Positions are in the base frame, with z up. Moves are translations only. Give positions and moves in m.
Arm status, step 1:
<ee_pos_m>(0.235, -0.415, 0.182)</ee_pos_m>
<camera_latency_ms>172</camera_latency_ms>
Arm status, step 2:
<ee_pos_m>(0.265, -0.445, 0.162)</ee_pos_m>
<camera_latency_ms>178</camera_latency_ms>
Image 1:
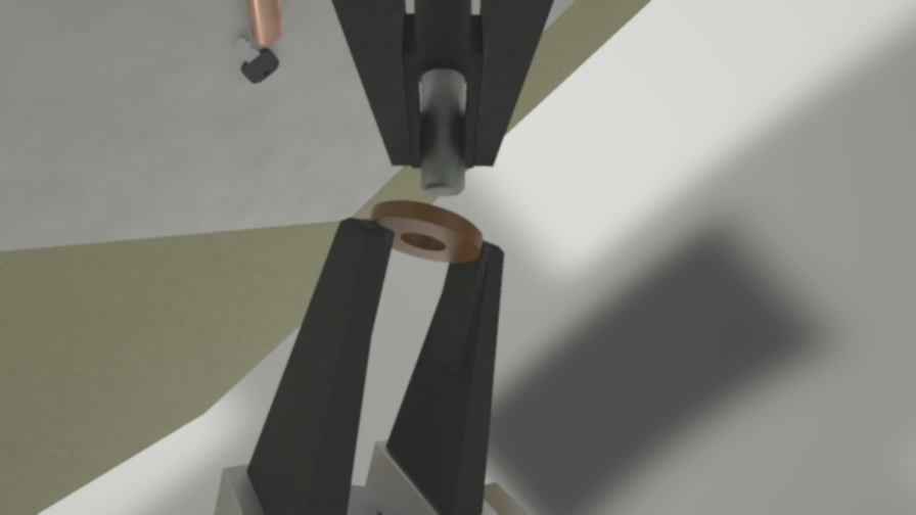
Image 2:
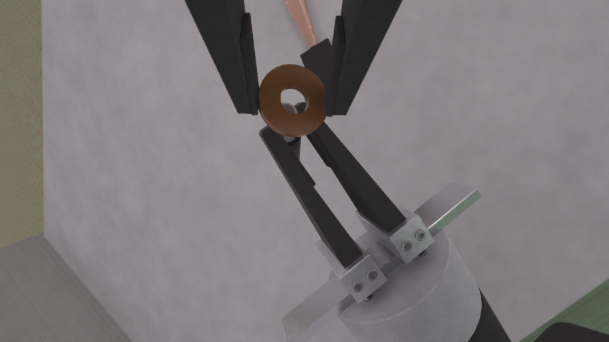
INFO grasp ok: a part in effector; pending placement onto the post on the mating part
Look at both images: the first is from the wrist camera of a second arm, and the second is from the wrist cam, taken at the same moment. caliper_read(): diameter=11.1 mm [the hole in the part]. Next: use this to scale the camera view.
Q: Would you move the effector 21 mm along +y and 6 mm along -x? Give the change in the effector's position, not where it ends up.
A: (-0.006, 0.021, 0.000)

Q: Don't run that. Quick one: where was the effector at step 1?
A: (0.235, -0.415, 0.182)
